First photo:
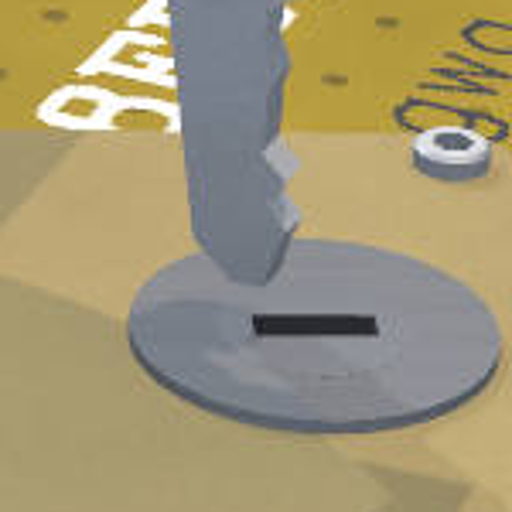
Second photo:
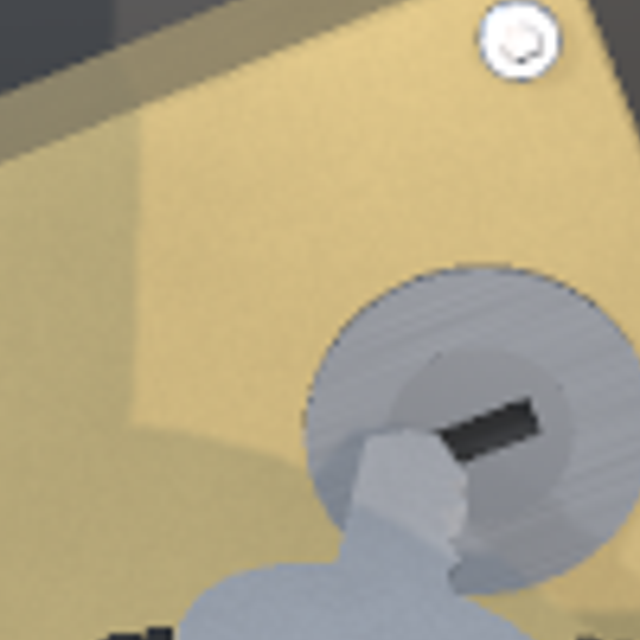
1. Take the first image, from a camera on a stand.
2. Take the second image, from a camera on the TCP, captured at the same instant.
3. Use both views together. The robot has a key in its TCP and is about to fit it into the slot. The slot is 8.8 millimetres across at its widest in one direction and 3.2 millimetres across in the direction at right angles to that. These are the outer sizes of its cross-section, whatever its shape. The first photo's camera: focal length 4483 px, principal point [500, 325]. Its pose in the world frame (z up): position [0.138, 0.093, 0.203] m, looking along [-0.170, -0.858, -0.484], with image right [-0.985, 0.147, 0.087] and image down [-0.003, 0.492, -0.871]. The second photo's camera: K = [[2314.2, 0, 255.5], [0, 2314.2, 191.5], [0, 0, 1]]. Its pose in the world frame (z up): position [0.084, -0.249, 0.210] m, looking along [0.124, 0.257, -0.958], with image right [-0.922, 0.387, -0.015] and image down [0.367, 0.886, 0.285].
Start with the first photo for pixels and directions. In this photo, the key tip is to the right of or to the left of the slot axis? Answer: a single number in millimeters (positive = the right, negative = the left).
-4.4
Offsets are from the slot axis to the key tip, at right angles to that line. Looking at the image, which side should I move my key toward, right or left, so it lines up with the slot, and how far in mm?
Right, 4.4 mm
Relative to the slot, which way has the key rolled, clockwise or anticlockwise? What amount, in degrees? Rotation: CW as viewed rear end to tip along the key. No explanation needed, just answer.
34.4 degrees clockwise
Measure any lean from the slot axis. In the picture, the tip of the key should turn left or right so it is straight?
left
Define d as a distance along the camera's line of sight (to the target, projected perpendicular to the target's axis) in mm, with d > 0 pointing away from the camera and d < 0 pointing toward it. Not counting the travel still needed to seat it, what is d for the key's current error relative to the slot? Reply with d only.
1.4
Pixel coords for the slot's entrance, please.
[315, 326]
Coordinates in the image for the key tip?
[256, 276]
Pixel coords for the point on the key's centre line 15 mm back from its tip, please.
[237, 89]
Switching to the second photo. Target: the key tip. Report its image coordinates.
[420, 448]
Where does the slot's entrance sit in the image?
[480, 435]
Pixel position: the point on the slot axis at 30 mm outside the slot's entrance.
[517, 619]
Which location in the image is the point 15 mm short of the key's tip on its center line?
[402, 545]
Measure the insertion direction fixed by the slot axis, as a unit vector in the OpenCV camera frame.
[0.02, -0.28, 0.96]
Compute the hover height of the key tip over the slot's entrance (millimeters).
2.9
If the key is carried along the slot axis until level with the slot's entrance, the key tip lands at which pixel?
[418, 433]
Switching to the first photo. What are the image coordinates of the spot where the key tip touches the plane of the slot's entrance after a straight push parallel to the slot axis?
[253, 312]
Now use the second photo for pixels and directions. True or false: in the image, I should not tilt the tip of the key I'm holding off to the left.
False
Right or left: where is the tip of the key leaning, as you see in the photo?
right
